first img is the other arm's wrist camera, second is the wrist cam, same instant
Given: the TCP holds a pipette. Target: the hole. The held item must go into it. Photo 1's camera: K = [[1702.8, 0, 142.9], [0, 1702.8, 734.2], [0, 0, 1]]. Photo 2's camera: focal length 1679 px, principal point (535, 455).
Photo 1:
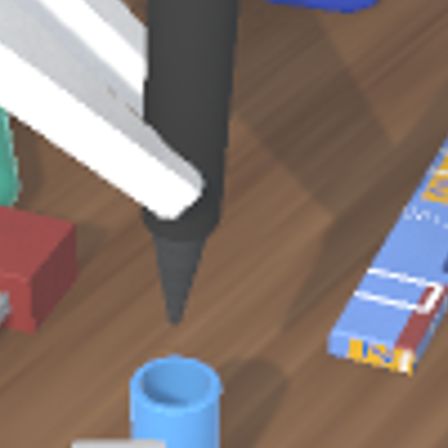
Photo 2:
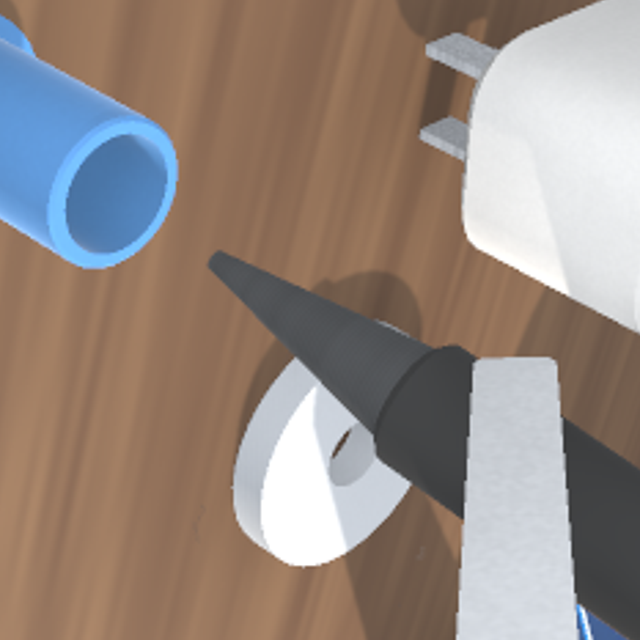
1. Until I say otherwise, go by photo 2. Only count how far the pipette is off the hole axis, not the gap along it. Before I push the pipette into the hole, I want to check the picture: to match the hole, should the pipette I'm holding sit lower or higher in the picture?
higher
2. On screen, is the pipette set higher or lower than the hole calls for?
lower
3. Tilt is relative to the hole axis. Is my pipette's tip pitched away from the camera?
No.
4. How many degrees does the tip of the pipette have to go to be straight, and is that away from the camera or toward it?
12°, away from the camera
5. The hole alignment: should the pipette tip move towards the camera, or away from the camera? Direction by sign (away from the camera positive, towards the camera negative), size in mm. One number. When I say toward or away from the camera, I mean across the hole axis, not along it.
-0.7
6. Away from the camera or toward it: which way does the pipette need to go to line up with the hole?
toward
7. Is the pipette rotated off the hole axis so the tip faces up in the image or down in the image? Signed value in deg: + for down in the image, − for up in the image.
-4
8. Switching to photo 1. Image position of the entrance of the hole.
(175, 383)
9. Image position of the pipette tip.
(174, 321)
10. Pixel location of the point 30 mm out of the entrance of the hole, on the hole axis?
(175, 227)
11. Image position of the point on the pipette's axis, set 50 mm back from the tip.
(189, 70)
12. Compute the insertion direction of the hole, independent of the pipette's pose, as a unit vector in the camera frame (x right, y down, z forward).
[0.01, 0.65, 0.76]
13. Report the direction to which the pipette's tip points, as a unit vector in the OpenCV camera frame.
[-0.02, 0.47, 0.88]
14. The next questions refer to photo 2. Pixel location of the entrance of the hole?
(117, 195)
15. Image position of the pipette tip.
(214, 259)
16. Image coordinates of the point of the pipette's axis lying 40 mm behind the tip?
(567, 506)
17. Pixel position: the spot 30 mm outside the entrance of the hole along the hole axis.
(347, 329)
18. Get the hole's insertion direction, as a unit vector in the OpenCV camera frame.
[-0.77, -0.45, 0.45]
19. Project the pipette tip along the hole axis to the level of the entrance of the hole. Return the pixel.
(118, 203)
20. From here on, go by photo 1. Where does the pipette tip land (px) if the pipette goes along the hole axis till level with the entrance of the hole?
(174, 386)
